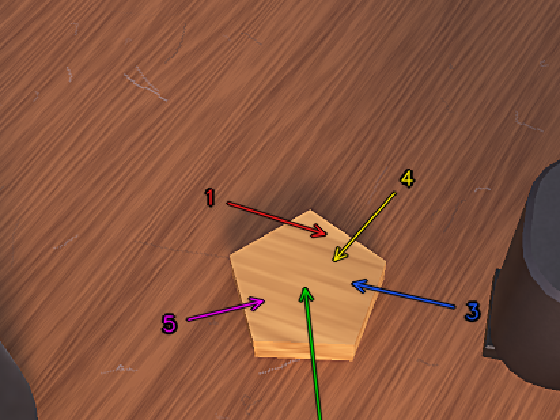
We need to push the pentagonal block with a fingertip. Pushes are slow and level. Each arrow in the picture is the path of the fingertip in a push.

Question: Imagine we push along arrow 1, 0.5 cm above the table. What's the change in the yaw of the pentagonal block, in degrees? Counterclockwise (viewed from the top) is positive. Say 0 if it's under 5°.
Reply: -37
